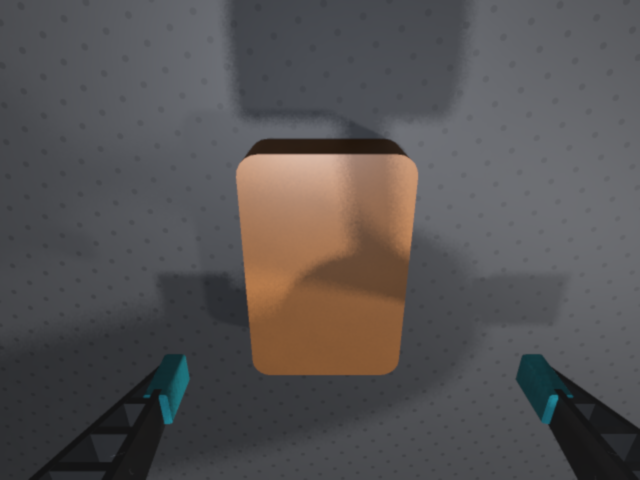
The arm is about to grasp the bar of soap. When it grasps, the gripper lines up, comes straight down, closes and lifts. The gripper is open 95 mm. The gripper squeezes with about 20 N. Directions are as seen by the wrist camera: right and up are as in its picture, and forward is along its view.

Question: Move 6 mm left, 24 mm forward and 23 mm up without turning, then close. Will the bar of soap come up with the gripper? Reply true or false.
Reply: true
